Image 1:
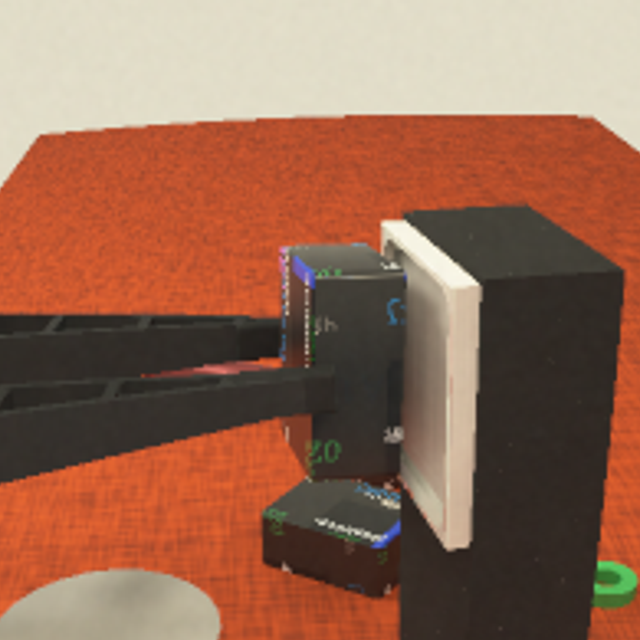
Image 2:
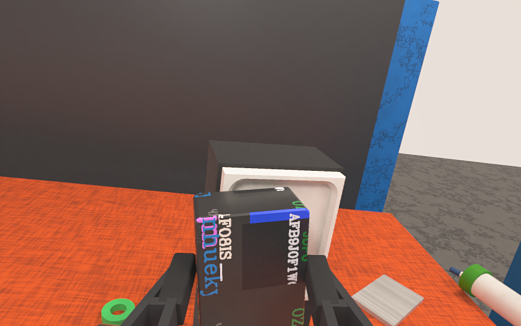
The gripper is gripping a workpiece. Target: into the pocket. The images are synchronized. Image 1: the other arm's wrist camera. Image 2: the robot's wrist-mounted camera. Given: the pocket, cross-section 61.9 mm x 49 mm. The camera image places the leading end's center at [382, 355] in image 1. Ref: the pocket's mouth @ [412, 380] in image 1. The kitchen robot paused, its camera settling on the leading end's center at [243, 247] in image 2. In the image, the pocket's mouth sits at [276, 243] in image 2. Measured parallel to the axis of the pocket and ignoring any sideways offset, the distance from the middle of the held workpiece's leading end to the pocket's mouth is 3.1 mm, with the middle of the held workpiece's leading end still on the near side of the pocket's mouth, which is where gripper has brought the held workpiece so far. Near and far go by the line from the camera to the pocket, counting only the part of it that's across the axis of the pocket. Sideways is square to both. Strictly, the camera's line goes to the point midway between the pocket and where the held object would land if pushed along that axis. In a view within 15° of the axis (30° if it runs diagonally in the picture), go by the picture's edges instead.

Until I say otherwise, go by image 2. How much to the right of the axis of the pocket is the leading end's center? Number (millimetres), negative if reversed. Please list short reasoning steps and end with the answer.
Leading end at [243, 247], pocket at [276, 243]
Gap along the axis ≈ 3.1 mm
Pushed straight in, it lands at [242, 243]
Its miss has a component of 31.5 px to the left
Scale that way ≈ 2.14 px/mm
Offset = 31.5 / 2.14 = 14.7 mm
So: -14.7
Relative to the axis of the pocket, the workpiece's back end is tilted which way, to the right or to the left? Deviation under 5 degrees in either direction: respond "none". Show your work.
Leading end at [243, 247]
20 mm back along its center line: [252, 272]
If it were straight, that would be at [253, 275]
The difference has a component of 0.3 px to the left
At about 2.53 px/mm, that's 0.3 / 2.53 = 0.1 mm
Its back end leans asin(0.1 / 20) = 0° that way
So: none
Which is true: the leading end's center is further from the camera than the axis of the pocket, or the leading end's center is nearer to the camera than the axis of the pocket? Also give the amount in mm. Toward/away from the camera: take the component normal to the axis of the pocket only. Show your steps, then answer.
Image 2: leading end at [243, 247], pocket at [276, 243]
Image 1: leading end at [382, 355], pocket at [412, 380]
Let g be the gap along the axis, d the offset away from image 2's camera, and s the offset to the right in image 2
s ≈ -14.7 mm
In image 2 it looks -5.8 mm out along the axis: 0.61 g + 0.79 d + 0.06 s = -5.8
In image 1 it looks 7.4 mm out along the axis: 0.96 g - 0.02 d - 0.29 s = 7.4
Solving: g = 3.1 mm, d = -8.6 mm
So: 8.6 mm nearer
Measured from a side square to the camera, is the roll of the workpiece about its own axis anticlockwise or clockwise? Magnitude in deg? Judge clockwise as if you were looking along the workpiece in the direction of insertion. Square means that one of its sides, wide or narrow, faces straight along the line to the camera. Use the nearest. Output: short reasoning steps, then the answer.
Across its leading end, its midline runs from [196, 252] to [287, 242]
Square to the camera, that would run from [199, 263] to [286, 231]
So it's rolled about 16° clockwise
So: 16 degrees clockwise
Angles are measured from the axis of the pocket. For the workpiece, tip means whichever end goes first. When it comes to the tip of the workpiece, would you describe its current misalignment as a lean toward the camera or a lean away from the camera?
Away
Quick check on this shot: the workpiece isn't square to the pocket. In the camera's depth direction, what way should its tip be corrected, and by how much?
Toward the camera, 4°
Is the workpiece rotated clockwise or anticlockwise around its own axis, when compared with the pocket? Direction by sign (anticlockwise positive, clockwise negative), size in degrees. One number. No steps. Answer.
+6
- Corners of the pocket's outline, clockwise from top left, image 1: [385, 241], [446, 298], [440, 527], [385, 447]
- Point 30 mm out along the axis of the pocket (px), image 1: [300, 393]
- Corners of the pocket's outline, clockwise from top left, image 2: [233, 182], [335, 185], [312, 293], [219, 300]
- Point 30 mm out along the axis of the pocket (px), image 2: [298, 285]
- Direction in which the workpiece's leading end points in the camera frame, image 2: [-0.22, -0.28, 0.94]
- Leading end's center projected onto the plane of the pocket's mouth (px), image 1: [393, 354]
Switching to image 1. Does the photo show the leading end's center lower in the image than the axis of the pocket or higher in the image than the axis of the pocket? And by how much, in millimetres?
7.4 mm higher
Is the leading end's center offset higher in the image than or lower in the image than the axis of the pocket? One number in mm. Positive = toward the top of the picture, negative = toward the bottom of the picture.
+7.4
